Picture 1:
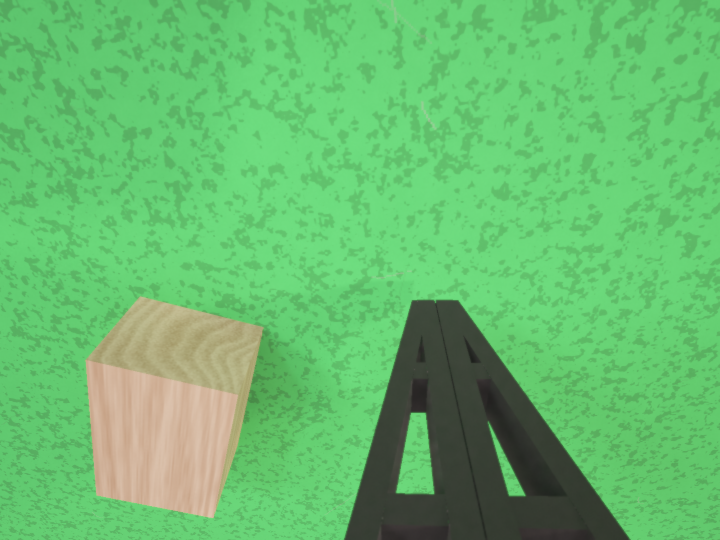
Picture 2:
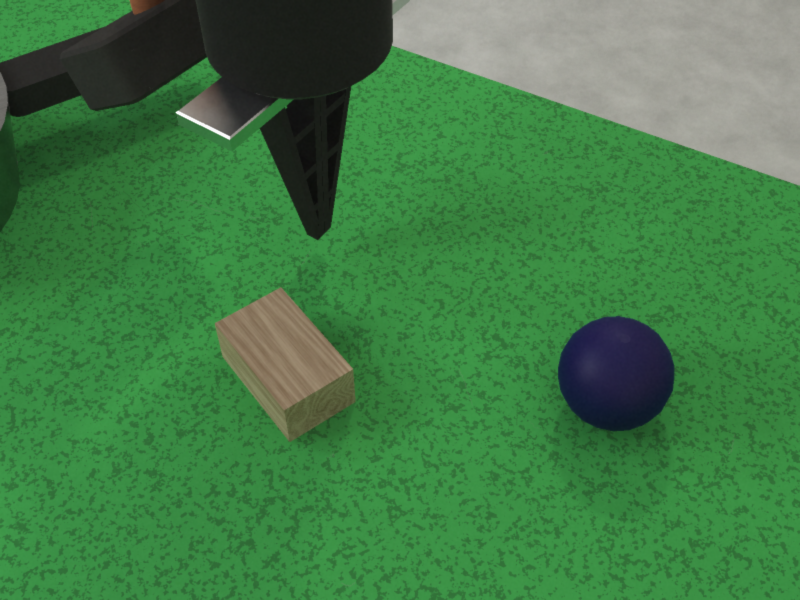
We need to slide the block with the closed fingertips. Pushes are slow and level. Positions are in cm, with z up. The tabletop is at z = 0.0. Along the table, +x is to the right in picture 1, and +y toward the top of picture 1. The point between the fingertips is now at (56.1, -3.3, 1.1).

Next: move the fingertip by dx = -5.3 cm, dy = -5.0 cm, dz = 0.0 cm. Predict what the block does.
It slides, and turns clockwise by about 20° (seen from above).
